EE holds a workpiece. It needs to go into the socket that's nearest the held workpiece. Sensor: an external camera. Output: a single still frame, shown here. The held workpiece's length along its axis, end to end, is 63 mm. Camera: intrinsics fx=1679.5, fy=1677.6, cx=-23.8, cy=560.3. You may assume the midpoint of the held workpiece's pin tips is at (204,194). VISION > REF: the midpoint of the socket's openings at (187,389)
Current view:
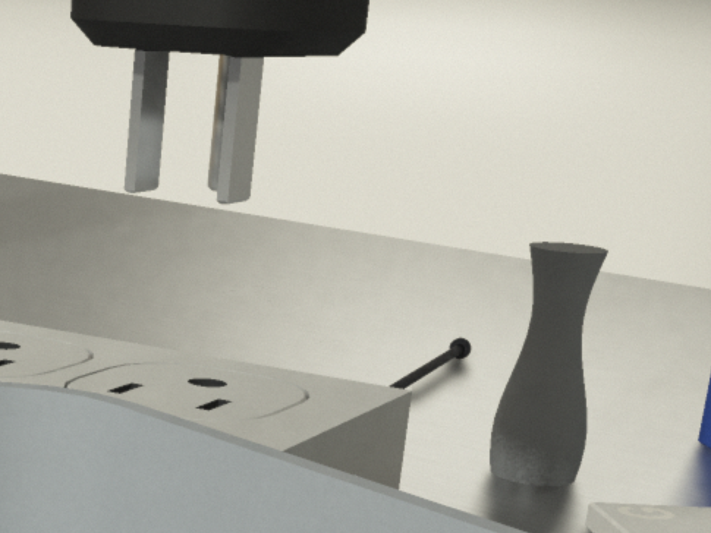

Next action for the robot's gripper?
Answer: It's lined up and straight, so slide it straight in.
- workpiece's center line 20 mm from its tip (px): (220,27)
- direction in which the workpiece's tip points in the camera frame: [-0.05, 0.95, 0.32]
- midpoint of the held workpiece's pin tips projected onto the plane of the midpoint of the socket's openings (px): (187,389)
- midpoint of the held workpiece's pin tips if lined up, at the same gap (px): (205,194)
